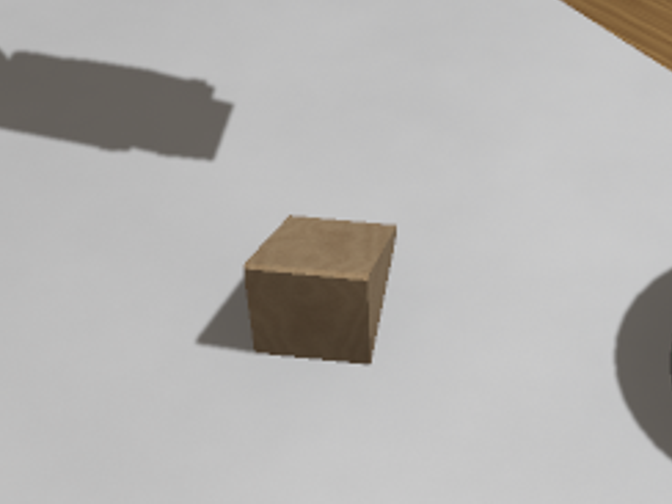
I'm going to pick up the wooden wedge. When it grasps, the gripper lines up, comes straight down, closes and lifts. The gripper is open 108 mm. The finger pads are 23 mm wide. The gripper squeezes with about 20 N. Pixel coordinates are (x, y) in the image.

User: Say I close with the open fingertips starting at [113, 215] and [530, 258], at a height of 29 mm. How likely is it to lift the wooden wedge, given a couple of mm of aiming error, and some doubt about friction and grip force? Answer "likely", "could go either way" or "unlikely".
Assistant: could go either way
